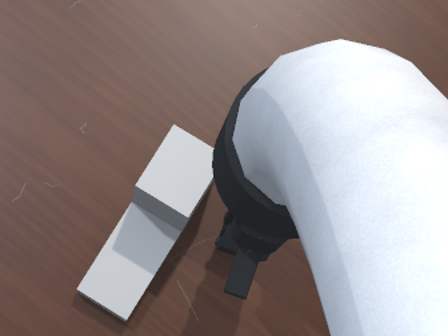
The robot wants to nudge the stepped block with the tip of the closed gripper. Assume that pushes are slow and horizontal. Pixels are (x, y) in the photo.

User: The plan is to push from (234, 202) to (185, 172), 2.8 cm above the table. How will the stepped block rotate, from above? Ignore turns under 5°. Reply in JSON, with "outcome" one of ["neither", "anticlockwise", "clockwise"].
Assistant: {"outcome": "anticlockwise"}
